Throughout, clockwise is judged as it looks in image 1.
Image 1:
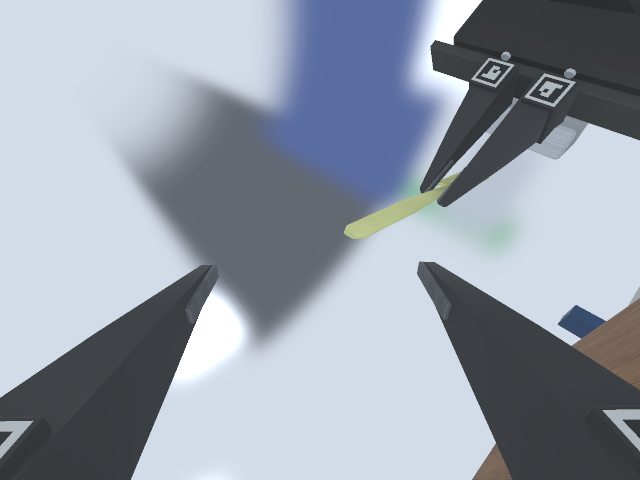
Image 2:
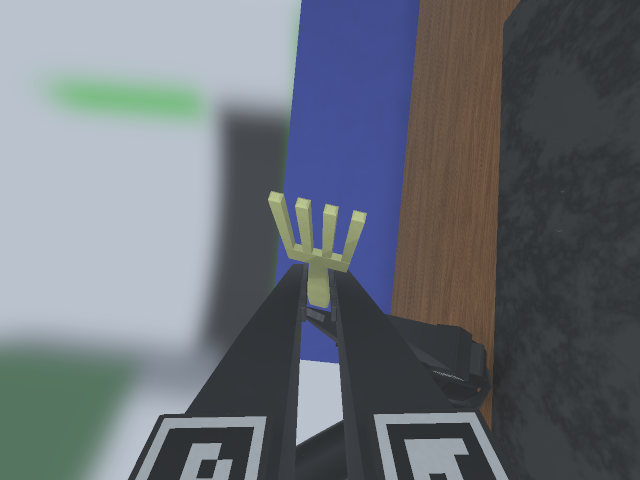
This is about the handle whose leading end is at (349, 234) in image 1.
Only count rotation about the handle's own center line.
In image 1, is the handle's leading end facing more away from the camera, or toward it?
Toward
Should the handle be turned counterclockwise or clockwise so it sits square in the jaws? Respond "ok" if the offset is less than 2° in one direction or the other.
Clockwise
